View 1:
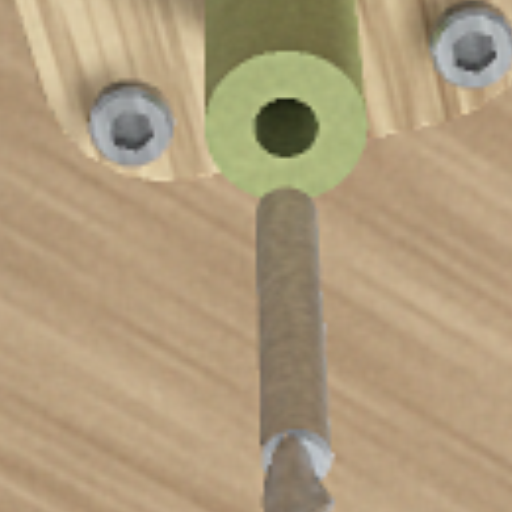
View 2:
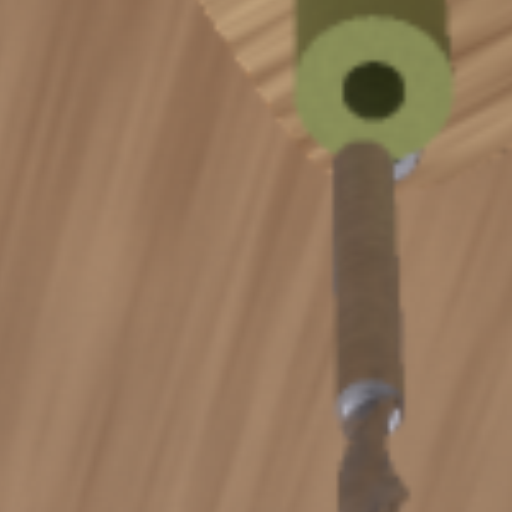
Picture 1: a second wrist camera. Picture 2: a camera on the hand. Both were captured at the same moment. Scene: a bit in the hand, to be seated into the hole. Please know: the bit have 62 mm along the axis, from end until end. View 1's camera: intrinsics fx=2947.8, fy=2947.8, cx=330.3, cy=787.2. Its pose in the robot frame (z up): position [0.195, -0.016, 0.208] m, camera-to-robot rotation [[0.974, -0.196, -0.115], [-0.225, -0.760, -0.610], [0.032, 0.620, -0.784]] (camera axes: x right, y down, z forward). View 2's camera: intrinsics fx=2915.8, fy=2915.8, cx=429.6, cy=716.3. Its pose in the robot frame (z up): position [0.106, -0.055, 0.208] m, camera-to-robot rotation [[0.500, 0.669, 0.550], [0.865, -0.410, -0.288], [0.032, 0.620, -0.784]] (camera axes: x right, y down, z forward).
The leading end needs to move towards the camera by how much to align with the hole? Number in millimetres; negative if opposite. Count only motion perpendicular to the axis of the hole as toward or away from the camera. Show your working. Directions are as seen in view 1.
View 1: leading end at (285, 212), hole at (286, 127)
View 2: leading end at (363, 164), hole at (373, 91)
Let g be the gap along the axis, d the offset away from view 1's camera, and s the offset to the right in view 1
s ≈ -0.2 mm
In view 1 it looks 4.9 mm out along the axis: 0.43 g + 0.9 d = 4.9
In view 2 it looks -0.8 mm across the axis (right is positive): -0.95 d + 0.3 s = -0.8
Solving: g = 9.8 mm, d = 0.8 mm
Final answer: 0.8
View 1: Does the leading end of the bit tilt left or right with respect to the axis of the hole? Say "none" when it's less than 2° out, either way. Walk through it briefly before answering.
Leading end at (285, 212)
30 mm back along its center line: (297, 483)
If it were straight, that would be at (297, 483)
The difference has a component of 0.0 px left
At about 19.35 px/mm, that's 0.0 / 19.35 = 0.0 mm
Its rear end leans asin(0.0 / 30) = 0° that way
Final answer: none
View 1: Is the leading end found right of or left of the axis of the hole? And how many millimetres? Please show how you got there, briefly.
Leading end at (285, 212), hole at (286, 127)
Gap along the axis ≈ 9.7 mm
Pushed straight in, it lands at (282, 139)
Its miss has a component of 3.8 px left
Scale that way ≈ 16.09 px/mm
Offset = 3.8 / 16.09 = 0.2 mm
Final answer: left, 0.2 mm
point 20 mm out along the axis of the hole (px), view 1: (293, 284)
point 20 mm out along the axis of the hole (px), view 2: (379, 247)
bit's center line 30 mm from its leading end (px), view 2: (371, 434)
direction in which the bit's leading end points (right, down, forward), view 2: [-0.03, -0.62, 0.78]
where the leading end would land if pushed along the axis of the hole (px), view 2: (360, 91)
